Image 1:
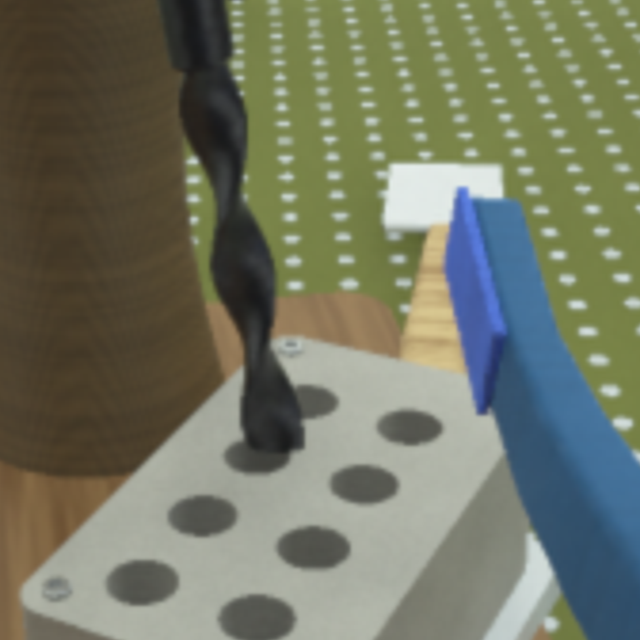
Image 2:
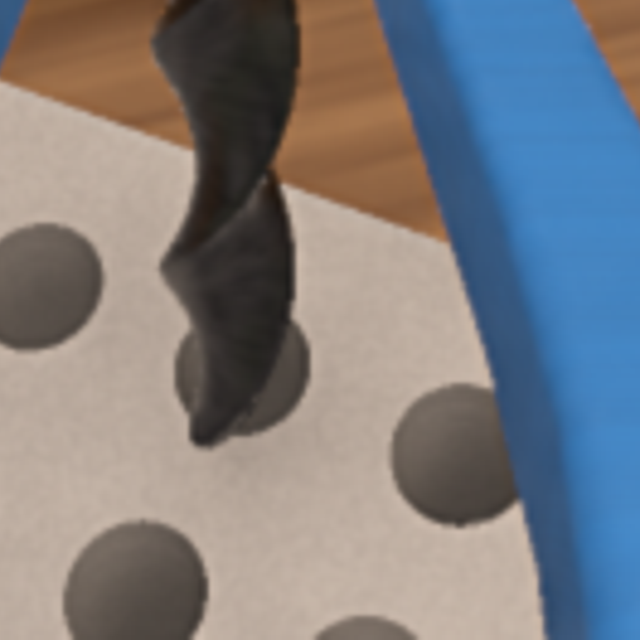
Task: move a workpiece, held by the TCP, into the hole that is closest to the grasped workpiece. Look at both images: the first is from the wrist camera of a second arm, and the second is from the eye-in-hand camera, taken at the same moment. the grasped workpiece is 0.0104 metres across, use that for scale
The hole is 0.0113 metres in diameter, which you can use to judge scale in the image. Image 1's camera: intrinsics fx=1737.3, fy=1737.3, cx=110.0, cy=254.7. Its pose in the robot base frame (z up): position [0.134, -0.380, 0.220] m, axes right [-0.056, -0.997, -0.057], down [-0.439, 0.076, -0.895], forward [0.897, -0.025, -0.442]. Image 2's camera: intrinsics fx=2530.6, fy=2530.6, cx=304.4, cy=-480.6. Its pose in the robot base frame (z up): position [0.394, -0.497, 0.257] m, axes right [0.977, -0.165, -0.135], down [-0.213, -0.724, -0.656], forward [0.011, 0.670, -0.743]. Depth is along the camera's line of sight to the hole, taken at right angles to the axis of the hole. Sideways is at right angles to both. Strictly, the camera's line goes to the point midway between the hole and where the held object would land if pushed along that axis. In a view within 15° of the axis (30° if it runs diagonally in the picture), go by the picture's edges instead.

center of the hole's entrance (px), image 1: (257, 455)
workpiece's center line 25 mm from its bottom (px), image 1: (249, 306)
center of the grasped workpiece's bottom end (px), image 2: (228, 395)
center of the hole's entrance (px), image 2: (242, 367)
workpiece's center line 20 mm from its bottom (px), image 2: (227, 245)
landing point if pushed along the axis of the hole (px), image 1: (276, 458)
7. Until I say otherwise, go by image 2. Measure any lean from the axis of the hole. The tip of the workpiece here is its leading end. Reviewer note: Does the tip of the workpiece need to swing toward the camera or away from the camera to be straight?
The tip needs to swing 6° away from the camera.
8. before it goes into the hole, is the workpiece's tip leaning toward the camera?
yes
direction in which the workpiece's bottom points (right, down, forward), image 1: [0.20, 0.94, 0.28]
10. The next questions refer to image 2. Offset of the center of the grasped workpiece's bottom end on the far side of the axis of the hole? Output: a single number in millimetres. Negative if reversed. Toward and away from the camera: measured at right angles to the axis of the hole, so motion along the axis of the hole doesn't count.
-3
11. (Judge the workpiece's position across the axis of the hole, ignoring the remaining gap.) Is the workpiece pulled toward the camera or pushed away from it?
pulled
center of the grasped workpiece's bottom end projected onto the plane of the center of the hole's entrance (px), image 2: (233, 406)
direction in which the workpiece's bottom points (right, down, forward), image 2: [-0.01, 0.77, 0.63]
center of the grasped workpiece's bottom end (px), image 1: (276, 446)
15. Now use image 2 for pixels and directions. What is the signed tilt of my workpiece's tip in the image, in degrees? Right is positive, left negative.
-11°
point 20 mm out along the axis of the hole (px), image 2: (201, 258)
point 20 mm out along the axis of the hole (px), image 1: (254, 351)
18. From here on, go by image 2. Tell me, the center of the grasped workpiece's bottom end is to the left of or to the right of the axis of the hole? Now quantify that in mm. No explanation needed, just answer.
left, 2 mm
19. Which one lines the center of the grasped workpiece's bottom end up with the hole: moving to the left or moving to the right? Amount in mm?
right, 2 mm
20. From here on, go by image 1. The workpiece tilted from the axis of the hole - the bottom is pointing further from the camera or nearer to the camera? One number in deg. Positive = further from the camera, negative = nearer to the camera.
-9
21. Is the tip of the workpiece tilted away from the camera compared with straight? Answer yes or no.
no
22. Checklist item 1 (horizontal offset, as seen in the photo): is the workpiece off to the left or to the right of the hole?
Right
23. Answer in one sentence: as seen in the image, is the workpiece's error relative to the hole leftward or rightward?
Its error is rightward.
